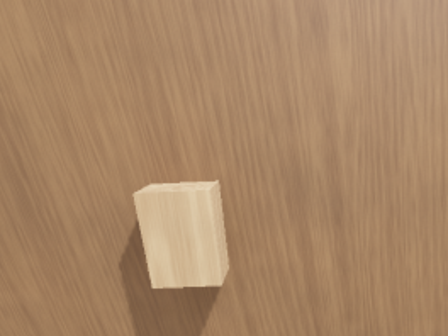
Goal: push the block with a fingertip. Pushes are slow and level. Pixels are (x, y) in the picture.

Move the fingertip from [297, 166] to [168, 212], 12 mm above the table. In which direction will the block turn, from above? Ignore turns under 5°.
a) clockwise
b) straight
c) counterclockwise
c
